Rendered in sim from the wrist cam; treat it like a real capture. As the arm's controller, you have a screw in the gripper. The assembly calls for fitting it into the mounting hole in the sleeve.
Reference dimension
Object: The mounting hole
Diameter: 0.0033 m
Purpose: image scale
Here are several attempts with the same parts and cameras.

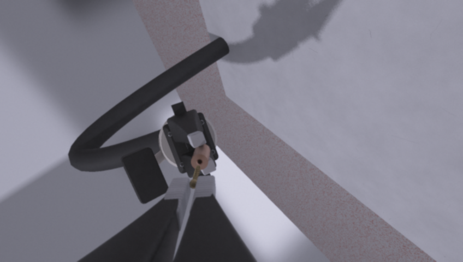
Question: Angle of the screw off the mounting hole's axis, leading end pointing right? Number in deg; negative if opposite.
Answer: 0
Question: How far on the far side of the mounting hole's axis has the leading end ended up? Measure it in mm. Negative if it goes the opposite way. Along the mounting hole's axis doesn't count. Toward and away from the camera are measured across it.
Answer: 0
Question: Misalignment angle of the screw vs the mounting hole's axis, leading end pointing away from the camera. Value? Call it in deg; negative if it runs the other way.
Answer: 0

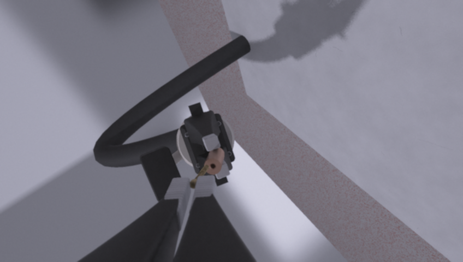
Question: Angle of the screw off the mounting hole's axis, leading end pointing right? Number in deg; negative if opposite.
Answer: 8
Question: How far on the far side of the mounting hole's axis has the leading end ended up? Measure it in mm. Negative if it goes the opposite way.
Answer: -1
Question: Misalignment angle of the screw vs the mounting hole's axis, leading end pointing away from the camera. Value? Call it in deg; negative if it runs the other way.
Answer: -4

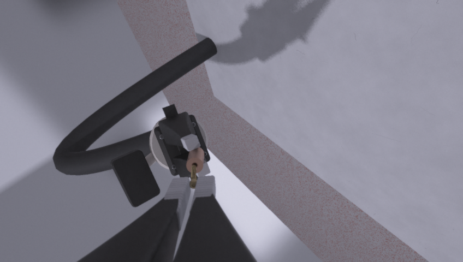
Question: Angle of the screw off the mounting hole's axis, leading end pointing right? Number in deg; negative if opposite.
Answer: -4
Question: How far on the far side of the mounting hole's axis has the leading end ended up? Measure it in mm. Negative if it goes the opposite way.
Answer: -3

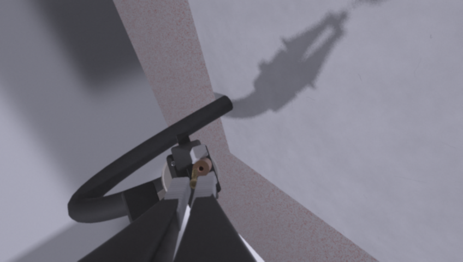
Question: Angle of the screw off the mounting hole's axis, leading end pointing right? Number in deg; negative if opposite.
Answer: -6
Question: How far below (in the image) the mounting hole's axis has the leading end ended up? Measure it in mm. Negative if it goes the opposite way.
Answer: 0
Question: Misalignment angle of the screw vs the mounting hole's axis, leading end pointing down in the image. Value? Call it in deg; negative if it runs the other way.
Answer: -9

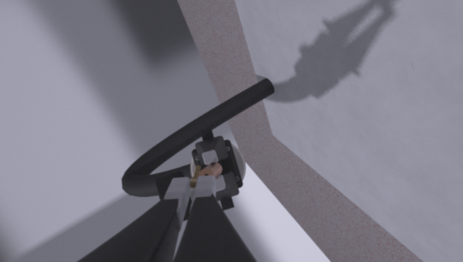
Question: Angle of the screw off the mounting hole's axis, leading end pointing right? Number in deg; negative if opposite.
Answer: -13
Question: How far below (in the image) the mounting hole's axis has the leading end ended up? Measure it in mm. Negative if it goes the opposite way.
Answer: -10
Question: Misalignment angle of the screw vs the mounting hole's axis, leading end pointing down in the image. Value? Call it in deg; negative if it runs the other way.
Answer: -10

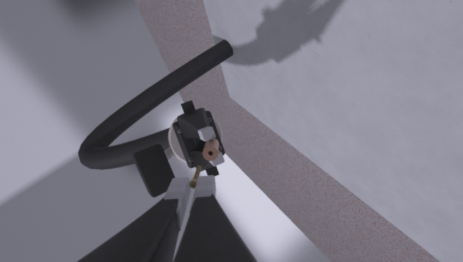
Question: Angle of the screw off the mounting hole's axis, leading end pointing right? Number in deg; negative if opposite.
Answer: 1
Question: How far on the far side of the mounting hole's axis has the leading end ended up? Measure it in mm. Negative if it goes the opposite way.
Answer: 2
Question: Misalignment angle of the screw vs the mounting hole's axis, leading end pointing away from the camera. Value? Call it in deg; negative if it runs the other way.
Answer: 0
